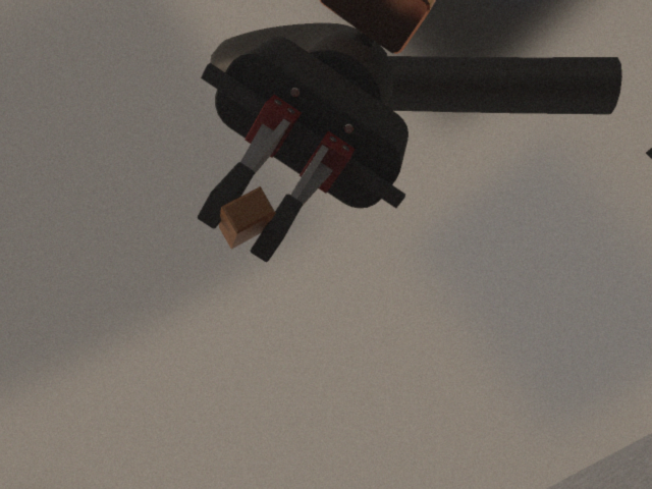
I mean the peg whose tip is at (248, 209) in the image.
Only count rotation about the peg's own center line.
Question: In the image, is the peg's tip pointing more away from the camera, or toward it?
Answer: toward

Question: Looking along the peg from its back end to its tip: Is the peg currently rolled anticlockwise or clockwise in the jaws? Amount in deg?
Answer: 28° anticlockwise

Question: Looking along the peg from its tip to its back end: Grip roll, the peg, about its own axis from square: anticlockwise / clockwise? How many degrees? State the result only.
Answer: 28° clockwise
